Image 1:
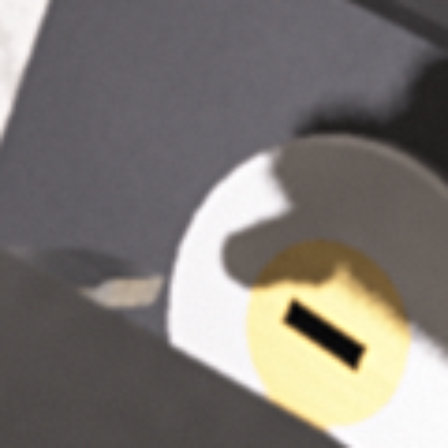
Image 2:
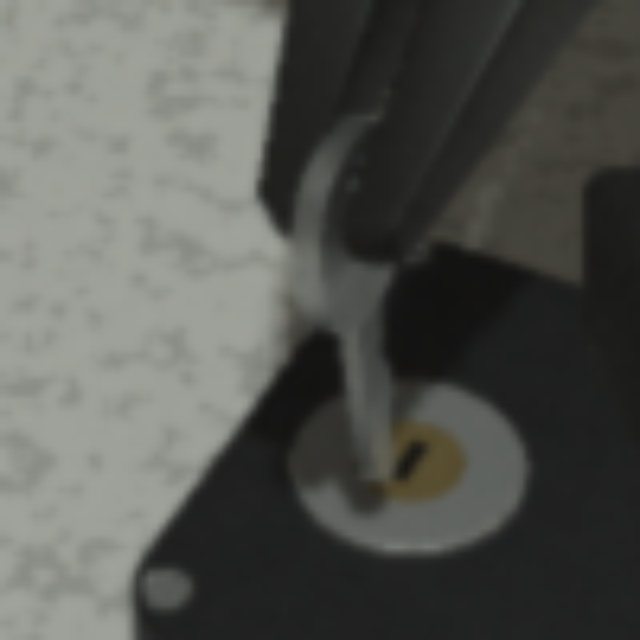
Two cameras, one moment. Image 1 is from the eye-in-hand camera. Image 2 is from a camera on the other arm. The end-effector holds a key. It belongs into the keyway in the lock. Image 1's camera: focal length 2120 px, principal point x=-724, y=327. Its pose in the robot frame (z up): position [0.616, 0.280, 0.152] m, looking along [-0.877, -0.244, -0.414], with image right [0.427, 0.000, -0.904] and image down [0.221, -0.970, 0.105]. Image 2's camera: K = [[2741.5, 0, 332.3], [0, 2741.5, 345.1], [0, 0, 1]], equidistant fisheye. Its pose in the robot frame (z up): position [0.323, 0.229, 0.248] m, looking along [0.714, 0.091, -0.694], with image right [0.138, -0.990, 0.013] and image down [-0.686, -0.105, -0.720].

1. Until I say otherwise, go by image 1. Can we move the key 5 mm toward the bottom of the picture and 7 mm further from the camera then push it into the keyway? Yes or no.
No. That move goes the wrong way. Tilt the key's rear end 6° toward the bottom of the picture and 7° further from the camera, pivoting on its tip. Turn it 3° clockwise, as seen from its rear end. Move the key 5 mm toward the bottom of the picture and 7 mm nearer to the camera. Then guide it straight in.
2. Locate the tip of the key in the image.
x=148, y=283
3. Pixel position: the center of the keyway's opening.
x=324, y=334
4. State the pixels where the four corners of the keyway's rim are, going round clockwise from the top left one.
x=292, y=294, x=370, y=346, x=357, y=374, x=280, y=322
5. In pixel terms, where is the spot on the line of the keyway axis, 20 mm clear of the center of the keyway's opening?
x=91, y=369
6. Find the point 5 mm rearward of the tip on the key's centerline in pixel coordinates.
x=97, y=282
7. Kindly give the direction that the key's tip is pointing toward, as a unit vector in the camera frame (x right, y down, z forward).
[0.86, 0.00, 0.51]
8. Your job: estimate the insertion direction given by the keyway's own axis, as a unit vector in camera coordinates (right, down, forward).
[0.90, -0.10, 0.41]
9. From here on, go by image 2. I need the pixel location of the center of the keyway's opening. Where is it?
x=409, y=460
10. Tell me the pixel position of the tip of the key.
x=380, y=475
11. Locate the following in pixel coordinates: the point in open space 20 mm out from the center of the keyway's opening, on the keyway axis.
x=415, y=326
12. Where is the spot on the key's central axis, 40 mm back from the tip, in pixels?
x=342, y=160
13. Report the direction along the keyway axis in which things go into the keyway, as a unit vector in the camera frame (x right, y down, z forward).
[-0.01, 0.72, 0.69]
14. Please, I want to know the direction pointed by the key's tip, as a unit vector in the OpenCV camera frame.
[0.10, 0.78, 0.62]
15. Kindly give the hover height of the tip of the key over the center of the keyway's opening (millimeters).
6 mm
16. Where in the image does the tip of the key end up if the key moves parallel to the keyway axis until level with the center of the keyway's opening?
x=379, y=517
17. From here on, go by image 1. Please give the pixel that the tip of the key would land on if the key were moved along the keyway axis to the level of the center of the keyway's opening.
x=217, y=274
